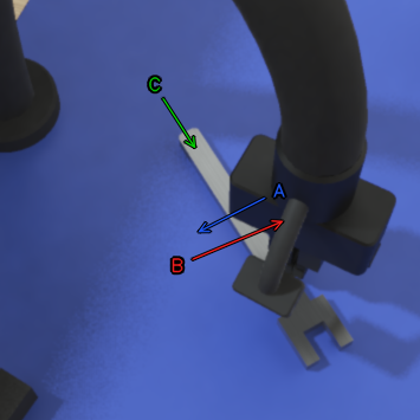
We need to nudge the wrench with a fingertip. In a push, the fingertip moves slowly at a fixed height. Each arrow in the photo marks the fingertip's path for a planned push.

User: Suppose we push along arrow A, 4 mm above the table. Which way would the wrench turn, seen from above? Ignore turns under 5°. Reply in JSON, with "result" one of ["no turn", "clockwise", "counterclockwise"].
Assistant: {"result": "counterclockwise"}
